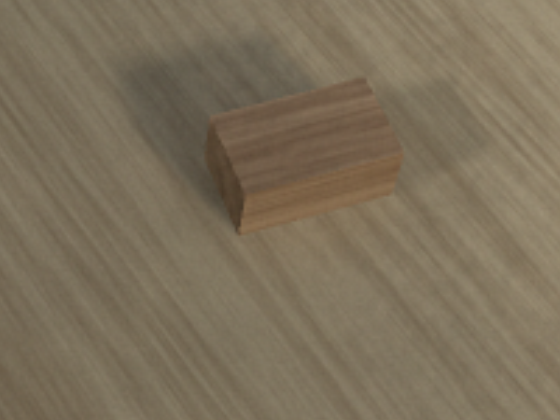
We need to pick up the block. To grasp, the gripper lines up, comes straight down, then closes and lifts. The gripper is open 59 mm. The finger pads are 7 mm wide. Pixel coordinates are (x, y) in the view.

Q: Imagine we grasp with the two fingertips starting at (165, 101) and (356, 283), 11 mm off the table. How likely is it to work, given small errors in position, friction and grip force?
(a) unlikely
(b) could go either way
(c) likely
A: b
